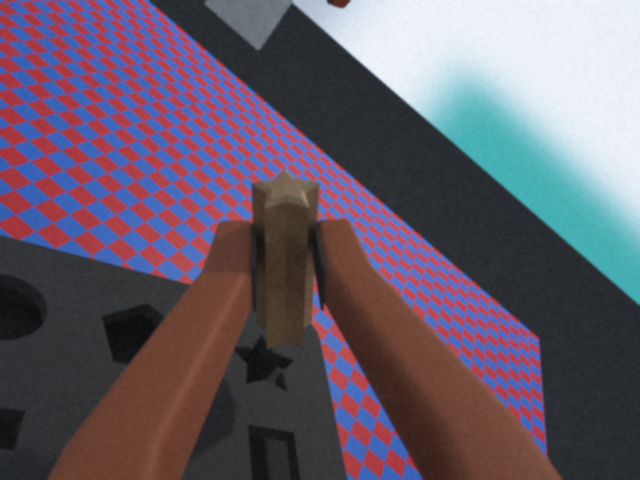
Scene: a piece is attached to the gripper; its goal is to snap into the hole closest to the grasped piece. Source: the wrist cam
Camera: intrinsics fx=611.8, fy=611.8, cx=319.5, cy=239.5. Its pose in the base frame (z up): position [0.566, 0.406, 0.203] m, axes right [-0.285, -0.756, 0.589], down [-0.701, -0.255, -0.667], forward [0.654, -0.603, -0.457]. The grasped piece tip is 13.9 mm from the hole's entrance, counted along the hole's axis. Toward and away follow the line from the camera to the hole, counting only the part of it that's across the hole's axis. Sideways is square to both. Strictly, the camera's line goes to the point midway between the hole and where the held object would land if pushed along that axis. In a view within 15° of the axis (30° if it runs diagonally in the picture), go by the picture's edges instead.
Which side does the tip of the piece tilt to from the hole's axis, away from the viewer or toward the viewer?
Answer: away

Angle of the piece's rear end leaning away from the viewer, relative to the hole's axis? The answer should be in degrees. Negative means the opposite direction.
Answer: -16

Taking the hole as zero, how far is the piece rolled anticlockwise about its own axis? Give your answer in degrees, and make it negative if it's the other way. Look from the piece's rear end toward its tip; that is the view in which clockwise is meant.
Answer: -4

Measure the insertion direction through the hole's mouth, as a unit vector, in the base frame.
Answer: [-0.02, -0.13, -0.99]

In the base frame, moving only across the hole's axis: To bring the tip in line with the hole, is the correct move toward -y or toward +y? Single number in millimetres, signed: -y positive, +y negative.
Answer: -0.2

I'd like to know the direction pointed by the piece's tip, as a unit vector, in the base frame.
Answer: [-0.07, -0.56, -0.83]

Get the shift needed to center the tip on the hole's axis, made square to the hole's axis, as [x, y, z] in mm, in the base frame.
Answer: [-1.0, 0.2, 0.0]

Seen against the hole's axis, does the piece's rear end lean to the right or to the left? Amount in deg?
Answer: left, 21°

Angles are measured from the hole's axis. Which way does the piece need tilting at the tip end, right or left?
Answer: Left
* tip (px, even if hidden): (284, 331)
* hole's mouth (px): (264, 362)
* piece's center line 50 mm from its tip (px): (285, 199)
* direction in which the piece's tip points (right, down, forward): [-0.05, 0.75, 0.67]
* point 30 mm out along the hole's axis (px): (309, 298)
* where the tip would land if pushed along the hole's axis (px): (264, 360)
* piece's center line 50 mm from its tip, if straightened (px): (371, 208)
